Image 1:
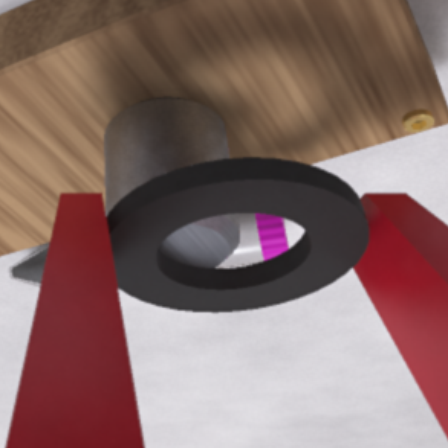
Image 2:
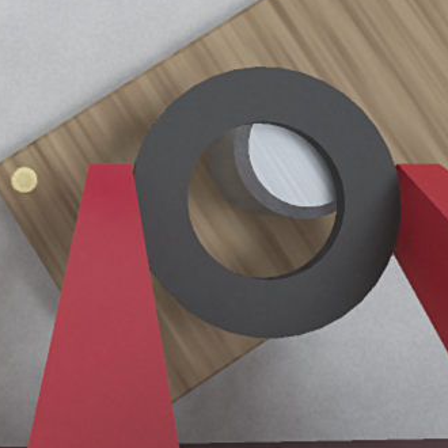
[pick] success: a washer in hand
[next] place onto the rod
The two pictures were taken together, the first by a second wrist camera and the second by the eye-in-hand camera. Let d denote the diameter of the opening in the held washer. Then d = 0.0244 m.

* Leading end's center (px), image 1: (229, 231)
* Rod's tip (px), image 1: (173, 252)
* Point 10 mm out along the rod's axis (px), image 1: (178, 306)
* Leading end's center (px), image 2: (260, 199)
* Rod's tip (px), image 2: (306, 148)
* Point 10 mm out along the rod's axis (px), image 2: (326, 144)
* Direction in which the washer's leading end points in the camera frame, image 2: [0.00, 0.12, 0.99]
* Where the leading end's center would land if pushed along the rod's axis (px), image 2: (259, 199)
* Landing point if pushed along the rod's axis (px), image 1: (228, 228)
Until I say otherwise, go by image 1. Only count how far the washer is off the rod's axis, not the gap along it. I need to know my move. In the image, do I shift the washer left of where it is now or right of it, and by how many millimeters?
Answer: Left of it, 9.4 mm
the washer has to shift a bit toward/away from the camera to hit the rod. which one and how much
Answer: away, 6.6 mm
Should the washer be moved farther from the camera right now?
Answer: Yes
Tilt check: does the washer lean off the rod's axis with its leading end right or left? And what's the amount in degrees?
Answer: Left, 1.5°
